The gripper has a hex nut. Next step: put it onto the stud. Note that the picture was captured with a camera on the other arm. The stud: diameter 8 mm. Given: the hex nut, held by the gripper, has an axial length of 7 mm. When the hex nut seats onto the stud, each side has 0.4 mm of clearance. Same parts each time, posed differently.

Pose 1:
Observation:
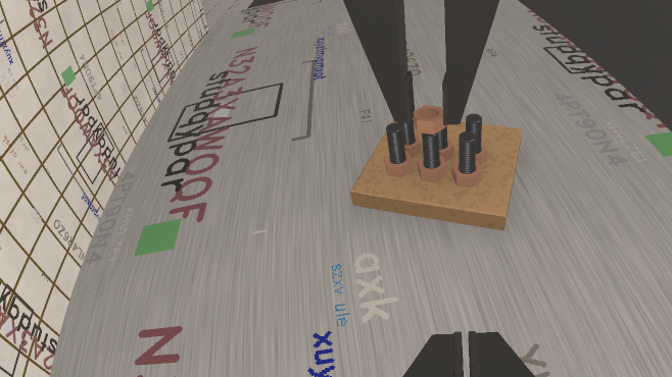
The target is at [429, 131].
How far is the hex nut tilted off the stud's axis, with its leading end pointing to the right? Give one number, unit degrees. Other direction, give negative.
0

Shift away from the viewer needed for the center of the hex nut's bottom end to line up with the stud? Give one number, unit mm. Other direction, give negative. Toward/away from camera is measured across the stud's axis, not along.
0.0

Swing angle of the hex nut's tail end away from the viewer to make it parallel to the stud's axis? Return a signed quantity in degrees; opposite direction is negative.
0

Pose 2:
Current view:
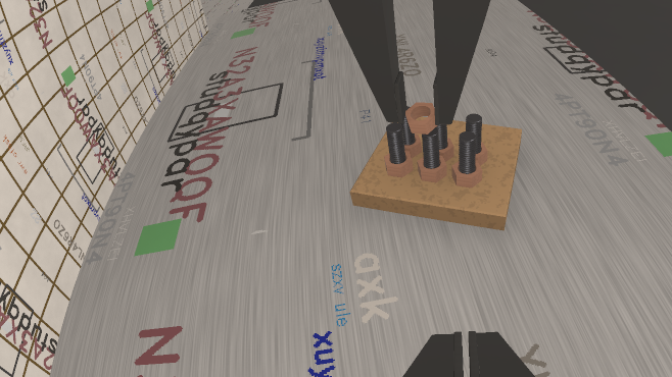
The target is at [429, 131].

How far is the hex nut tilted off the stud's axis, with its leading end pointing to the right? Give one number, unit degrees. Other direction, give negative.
8

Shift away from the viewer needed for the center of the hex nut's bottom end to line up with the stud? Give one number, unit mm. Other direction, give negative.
-0.3

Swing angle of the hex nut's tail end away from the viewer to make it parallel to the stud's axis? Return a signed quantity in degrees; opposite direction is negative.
13

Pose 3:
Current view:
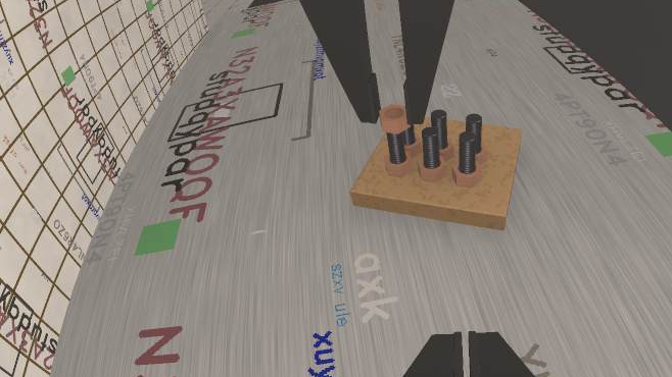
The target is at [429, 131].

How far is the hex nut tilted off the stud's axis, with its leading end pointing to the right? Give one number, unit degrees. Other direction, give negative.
-1

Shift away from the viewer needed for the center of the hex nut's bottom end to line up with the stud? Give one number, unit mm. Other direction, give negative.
-5.2

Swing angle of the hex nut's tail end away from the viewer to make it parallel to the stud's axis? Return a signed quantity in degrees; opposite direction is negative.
5

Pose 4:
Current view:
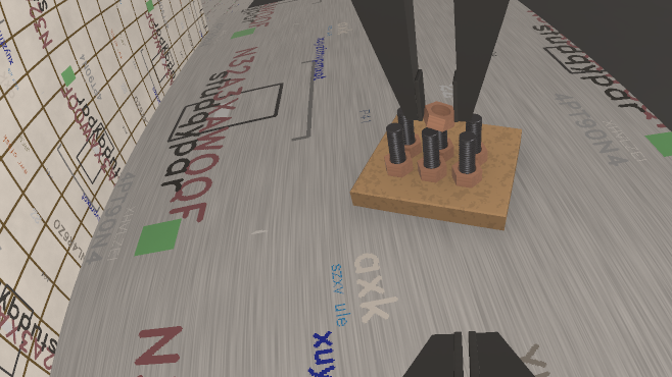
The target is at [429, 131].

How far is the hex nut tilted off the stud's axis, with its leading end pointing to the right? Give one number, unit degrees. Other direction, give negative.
-13

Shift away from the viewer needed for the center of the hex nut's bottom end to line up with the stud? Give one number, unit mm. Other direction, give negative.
-1.1

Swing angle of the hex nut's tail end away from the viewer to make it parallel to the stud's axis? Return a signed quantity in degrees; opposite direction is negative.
1

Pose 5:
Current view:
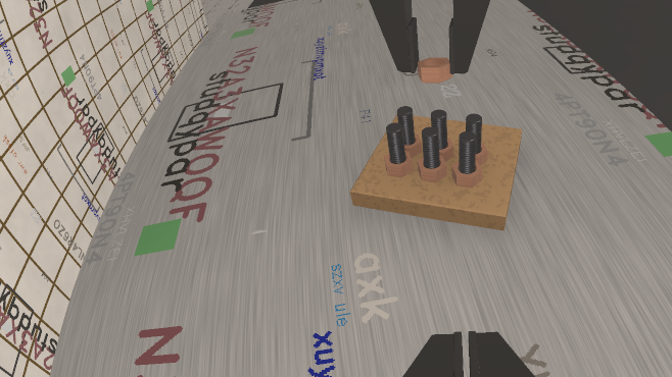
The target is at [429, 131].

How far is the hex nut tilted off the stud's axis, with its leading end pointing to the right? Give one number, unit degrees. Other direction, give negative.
3

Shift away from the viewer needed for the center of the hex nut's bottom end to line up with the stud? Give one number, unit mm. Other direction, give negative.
-1.1

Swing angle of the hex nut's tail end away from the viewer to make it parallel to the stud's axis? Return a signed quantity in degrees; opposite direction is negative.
-7

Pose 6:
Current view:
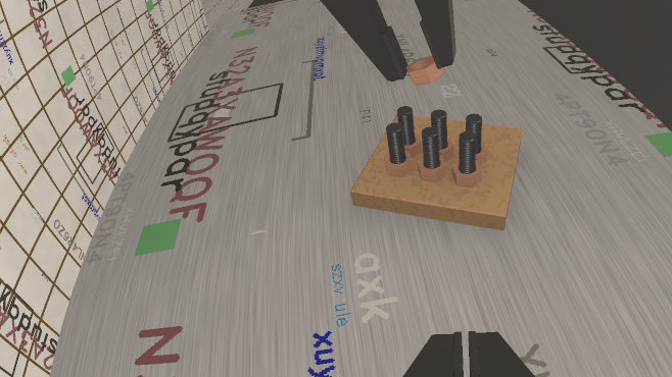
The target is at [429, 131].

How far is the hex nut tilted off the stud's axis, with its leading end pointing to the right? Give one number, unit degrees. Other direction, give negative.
18

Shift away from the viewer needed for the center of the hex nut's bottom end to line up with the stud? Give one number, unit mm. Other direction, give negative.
0.1

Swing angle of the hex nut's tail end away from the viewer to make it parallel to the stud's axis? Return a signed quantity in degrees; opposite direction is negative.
-5

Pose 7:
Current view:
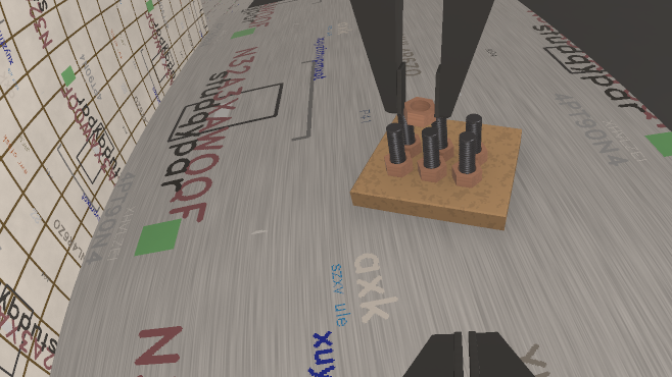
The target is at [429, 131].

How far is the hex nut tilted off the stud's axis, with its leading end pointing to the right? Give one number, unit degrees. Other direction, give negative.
-5

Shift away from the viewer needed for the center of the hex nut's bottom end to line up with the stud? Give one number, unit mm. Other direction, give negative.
-1.0

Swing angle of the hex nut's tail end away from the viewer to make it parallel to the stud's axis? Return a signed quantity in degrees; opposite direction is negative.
4

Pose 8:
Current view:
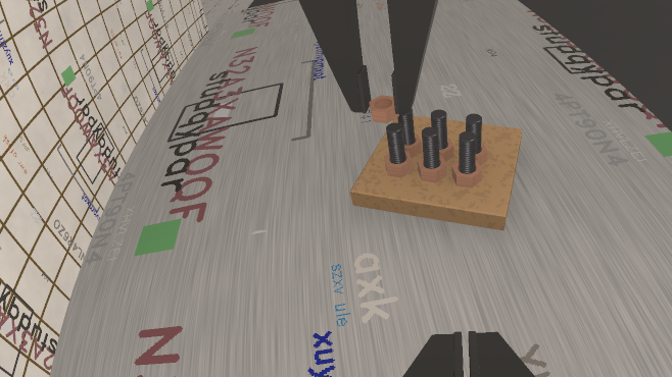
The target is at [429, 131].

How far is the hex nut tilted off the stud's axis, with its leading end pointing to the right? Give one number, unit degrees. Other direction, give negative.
1

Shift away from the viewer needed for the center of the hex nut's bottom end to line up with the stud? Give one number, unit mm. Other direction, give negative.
-16.7

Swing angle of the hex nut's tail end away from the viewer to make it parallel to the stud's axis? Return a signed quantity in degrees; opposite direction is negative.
5
